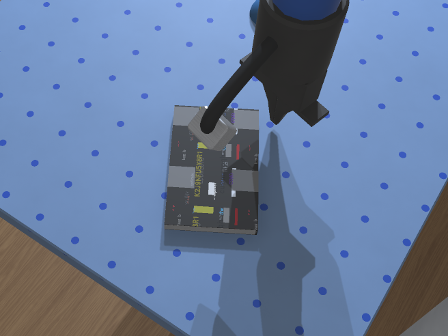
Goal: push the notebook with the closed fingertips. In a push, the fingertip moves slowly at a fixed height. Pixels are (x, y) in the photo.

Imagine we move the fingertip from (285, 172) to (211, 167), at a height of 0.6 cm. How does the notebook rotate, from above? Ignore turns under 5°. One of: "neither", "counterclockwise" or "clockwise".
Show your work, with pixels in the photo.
In the photo, it goes mostly left.
The center of mass is at (213, 167).
The push's line passes through the center of mass.
Pushing left, through the center of mass, slides it with almost no turn.
Answer: neither
